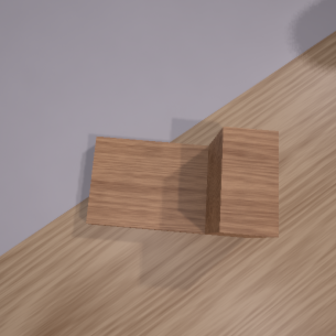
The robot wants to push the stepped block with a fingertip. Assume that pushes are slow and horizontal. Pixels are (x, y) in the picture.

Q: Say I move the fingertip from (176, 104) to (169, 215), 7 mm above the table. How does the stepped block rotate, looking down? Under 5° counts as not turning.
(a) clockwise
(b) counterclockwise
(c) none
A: b
